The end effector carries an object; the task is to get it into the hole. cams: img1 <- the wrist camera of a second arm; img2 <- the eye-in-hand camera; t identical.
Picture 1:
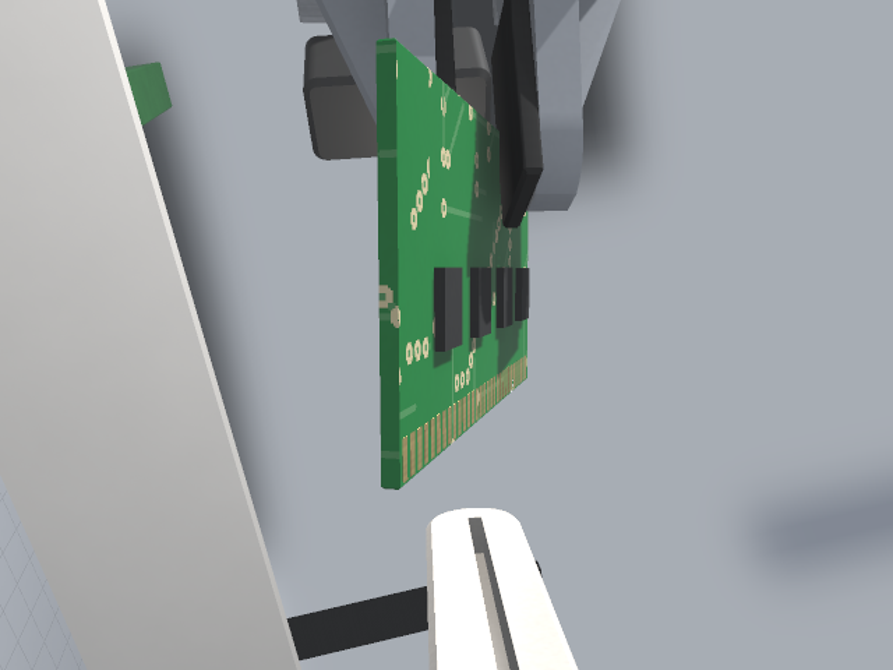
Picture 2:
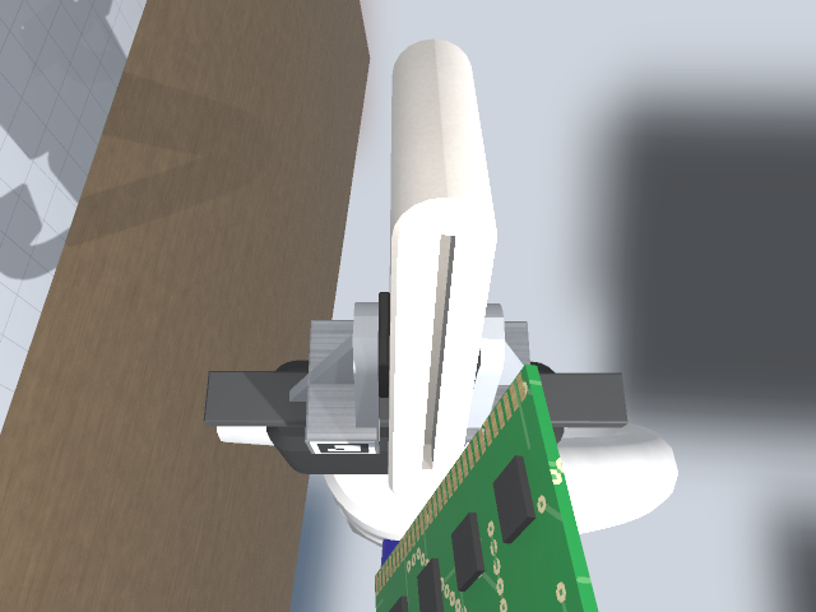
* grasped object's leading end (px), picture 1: [478, 416]
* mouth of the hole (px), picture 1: [493, 602]
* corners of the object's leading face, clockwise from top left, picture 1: [385, 485], [516, 379], [526, 380], [404, 486]
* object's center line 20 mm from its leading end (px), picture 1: [478, 246]
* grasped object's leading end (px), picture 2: [439, 491]
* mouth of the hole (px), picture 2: [435, 374]
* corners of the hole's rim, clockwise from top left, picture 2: [440, 237], [455, 237], [432, 467], [421, 467]
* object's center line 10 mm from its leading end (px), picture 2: [446, 555]
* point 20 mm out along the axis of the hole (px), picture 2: [441, 477]
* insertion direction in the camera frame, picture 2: [-0.01, -0.73, 0.69]
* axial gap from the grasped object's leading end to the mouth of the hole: 22.6 mm
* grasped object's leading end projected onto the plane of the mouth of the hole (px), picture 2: [433, 372]
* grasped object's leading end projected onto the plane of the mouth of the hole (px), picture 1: [489, 600]

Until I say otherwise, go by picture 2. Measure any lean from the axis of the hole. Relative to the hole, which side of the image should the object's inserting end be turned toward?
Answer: Right

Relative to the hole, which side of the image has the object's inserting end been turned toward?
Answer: Left

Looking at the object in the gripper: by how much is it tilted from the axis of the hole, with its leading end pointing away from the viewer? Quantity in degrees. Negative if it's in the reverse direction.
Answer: 0

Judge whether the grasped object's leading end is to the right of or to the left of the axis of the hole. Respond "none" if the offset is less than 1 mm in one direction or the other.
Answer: none

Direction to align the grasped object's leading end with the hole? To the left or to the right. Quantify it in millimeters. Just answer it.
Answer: 0.4 mm right

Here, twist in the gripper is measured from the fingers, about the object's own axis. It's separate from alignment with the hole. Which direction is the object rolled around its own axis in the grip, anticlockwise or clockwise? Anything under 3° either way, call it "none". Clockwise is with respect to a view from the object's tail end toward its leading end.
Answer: clockwise

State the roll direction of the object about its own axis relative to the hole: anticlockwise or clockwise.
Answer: clockwise

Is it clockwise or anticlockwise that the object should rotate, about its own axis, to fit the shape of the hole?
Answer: anticlockwise
